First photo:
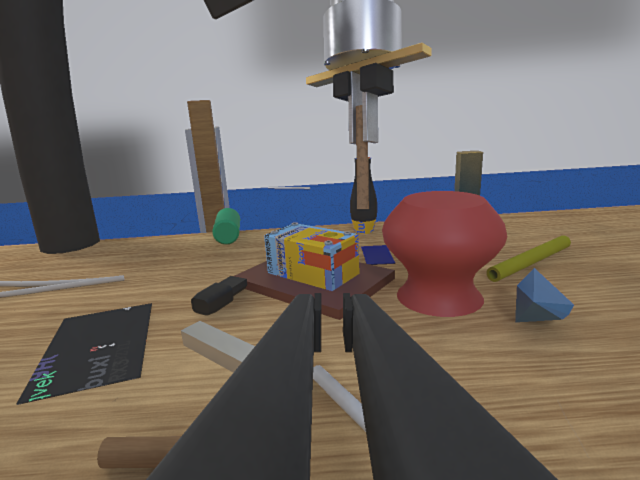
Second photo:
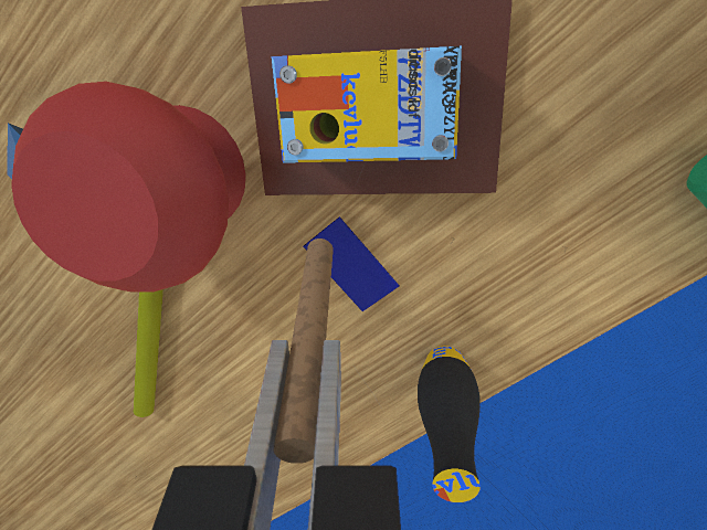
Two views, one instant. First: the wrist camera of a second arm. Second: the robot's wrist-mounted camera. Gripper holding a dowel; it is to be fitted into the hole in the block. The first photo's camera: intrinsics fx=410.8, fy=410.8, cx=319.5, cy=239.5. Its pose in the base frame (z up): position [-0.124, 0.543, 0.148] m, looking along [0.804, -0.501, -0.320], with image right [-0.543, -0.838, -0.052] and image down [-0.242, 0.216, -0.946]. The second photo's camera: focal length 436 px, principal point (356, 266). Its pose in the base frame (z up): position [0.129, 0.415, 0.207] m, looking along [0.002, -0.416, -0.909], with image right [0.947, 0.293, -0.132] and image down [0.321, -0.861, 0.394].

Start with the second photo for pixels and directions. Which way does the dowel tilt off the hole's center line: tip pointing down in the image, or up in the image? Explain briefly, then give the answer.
Tip at (320, 249)
50 mm back along its center line: (307, 355)
If it were straight, that would be at (278, 322)
The difference has a component of 34.3 px down in the image
At about 3.41 px/mm, that's 34.3 / 3.41 = 10.1 mm
Its back end leans asin(10.1 / 50) = 12° that way, so its tip points up in the image
Answer: up

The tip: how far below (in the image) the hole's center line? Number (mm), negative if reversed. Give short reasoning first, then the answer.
Tip at (320, 249), hole at (324, 128)
Gap along the axis ≈ 9.6 mm
Pushed straight in, it lands at (325, 240)
Its miss has a component of 111.3 px down in the image
Scale that way ≈ 2.82 px/mm
Offset = 111.3 / 2.82 = 39.5 mm
Answer: 39.5

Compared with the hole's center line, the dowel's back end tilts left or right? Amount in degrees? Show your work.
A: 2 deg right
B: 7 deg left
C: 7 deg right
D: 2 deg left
Tip at (320, 249)
50 mm back along its center line: (307, 355)
If it were straight, that would be at (278, 322)
The difference has a component of 25.4 px right
At about 3.91 px/mm, that's 25.4 / 3.91 = 6.5 mm
Its back end leans asin(6.5 / 50) = 7° that way, so its tip points left
Answer: C
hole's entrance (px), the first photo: (330, 234)
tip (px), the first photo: (362, 208)
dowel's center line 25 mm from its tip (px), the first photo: (362, 175)
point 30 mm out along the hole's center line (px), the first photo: (328, 192)
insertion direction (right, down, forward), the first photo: [0.05, 0.95, 0.32]
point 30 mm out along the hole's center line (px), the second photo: (302, 140)
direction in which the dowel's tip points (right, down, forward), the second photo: [0.00, -0.57, 0.82]
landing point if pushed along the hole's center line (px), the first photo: (363, 221)

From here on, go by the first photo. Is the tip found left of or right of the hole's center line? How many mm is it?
24.1 mm right

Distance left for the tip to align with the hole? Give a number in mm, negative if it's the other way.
24.1
